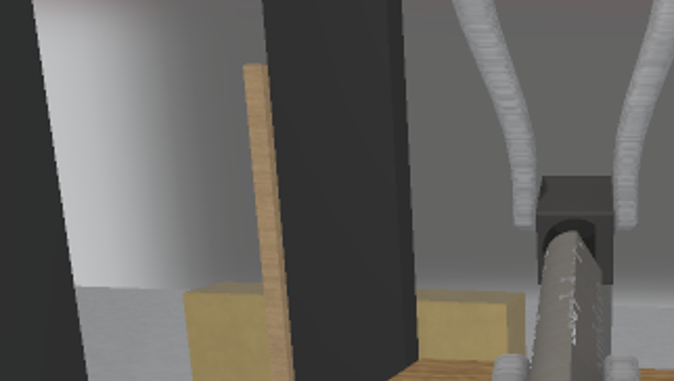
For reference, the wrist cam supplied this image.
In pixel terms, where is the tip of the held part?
(574, 259)
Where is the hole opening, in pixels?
(575, 249)
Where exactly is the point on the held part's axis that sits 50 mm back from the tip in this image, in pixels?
(570, 335)
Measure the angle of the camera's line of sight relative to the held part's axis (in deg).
22°
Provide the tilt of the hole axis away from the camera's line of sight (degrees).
22°
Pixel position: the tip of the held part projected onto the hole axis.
(574, 259)
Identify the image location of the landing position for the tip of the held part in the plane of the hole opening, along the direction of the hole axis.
(575, 249)
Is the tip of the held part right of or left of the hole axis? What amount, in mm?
left, 0.1 mm
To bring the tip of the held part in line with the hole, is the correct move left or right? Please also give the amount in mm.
right, 0.1 mm
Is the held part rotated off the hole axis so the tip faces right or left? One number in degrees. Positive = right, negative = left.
0
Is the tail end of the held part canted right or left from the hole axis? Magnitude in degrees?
0°
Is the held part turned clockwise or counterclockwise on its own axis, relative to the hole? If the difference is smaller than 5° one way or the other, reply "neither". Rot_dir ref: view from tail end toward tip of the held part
counterclockwise
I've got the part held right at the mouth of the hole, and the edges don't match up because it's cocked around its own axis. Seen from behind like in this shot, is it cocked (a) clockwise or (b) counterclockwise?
b
